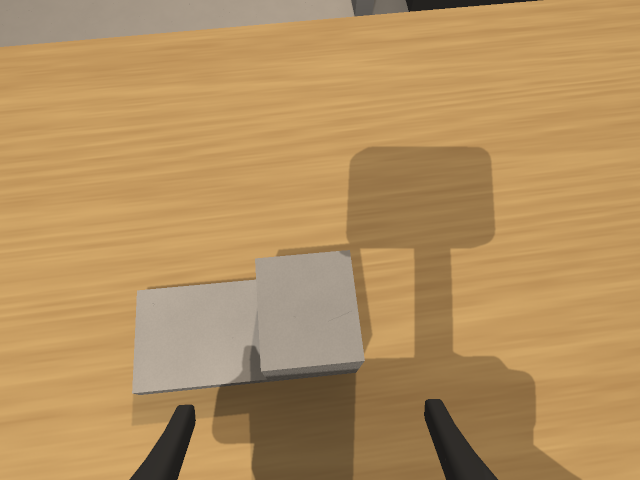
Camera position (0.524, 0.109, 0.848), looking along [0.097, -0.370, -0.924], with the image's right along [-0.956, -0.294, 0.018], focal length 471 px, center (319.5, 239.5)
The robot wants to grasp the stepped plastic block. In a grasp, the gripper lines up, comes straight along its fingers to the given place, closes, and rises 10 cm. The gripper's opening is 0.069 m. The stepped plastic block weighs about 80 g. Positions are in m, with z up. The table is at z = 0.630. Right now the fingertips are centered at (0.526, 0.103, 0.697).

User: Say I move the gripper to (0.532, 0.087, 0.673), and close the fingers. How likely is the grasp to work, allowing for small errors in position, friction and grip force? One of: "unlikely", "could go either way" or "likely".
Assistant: unlikely

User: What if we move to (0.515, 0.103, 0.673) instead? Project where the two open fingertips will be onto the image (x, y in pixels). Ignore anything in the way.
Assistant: (241, 427) and (440, 422)

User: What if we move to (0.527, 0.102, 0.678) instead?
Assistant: (207, 414) and (410, 409)

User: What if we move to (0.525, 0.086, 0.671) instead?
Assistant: (232, 372) and (421, 368)

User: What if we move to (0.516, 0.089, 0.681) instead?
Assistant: (251, 384) and (453, 380)

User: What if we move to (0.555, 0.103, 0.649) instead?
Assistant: (156, 396) and (328, 392)
